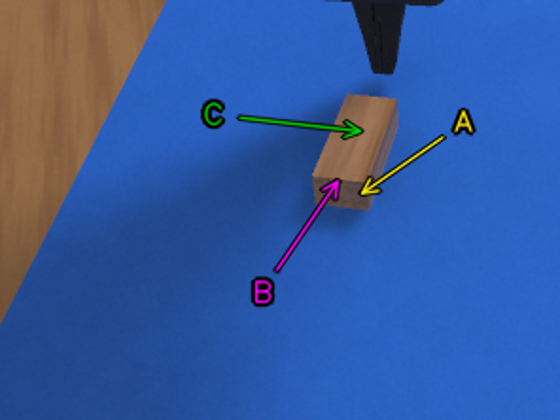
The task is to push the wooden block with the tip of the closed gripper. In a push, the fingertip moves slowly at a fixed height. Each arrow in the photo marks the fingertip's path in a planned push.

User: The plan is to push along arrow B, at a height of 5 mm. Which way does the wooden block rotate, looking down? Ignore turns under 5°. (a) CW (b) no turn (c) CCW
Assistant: b
